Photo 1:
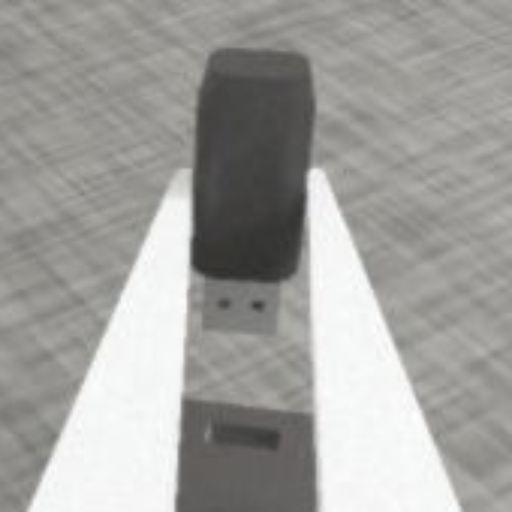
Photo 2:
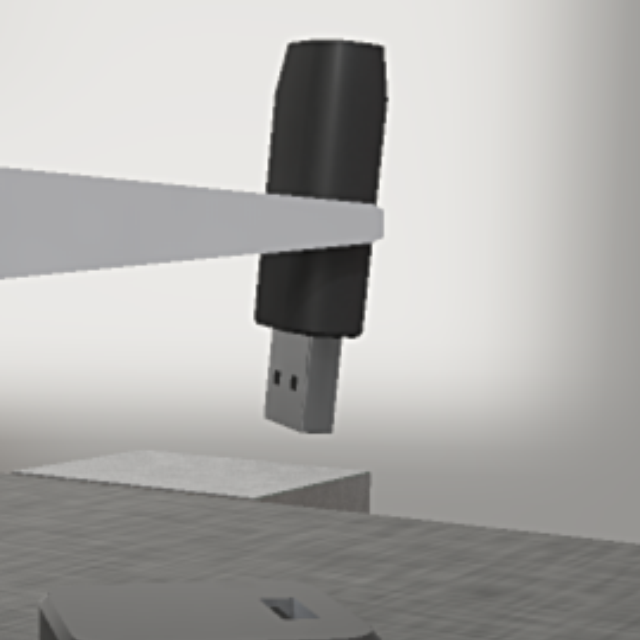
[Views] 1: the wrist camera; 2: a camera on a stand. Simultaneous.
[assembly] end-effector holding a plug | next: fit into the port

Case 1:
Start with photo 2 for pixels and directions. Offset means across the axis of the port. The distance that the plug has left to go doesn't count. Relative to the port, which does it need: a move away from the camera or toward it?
toward
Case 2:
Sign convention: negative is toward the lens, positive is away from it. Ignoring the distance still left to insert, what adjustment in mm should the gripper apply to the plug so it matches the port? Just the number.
-1
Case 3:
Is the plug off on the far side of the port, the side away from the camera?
Yes
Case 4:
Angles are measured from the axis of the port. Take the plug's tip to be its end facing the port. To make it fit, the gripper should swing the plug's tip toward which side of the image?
Right
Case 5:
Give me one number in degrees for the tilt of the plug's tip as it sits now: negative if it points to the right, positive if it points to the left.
+4°
